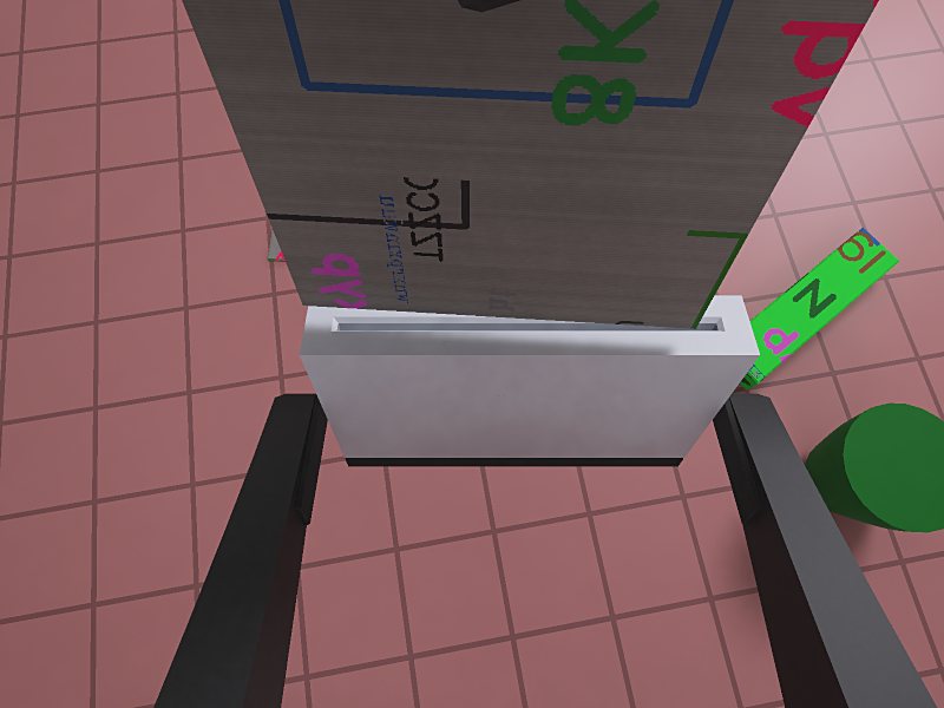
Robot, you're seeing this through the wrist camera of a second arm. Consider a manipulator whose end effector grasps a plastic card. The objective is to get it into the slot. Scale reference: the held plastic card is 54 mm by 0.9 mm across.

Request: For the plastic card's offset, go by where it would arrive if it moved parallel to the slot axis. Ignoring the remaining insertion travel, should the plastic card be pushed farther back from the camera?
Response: Yes.
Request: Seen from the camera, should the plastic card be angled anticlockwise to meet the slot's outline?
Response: Yes
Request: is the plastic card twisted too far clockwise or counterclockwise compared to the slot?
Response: clockwise
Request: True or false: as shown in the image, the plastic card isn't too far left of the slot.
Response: False
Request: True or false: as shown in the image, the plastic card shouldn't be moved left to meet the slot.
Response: True
